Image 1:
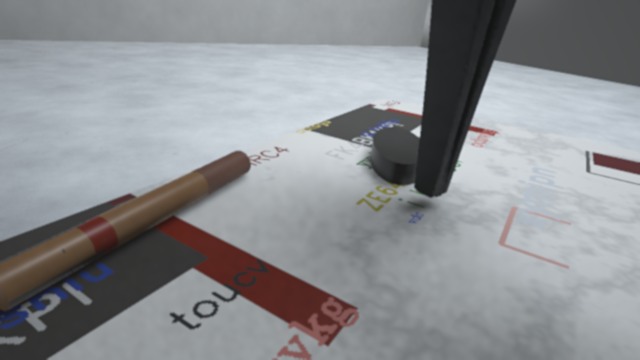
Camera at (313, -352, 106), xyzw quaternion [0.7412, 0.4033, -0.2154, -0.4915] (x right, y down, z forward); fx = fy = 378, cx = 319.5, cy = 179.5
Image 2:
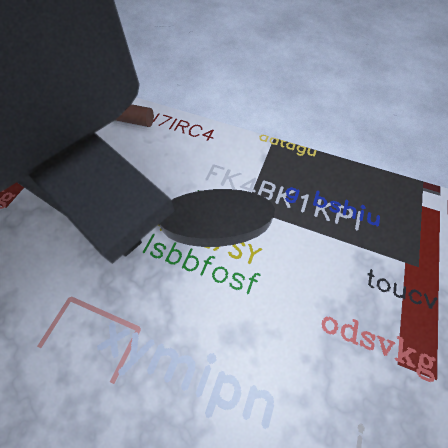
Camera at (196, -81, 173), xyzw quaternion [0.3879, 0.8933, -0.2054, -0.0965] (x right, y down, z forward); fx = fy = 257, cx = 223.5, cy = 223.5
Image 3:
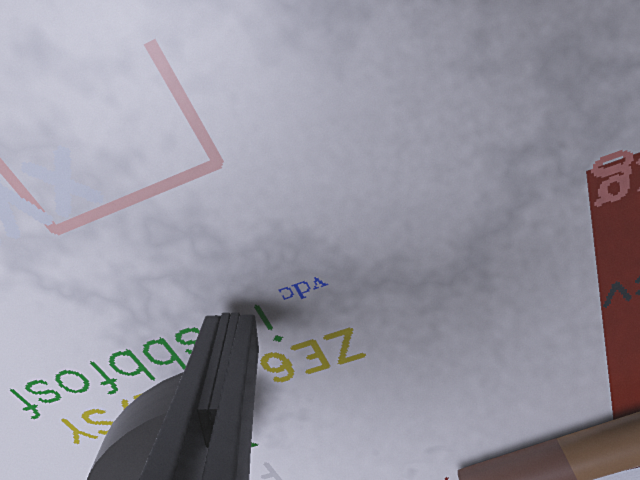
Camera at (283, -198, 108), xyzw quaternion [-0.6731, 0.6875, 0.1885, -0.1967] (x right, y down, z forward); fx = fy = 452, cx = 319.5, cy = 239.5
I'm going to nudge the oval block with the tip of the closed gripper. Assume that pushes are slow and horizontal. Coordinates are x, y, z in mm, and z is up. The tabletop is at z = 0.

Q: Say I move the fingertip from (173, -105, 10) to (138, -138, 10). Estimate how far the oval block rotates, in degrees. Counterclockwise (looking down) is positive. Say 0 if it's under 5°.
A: 0
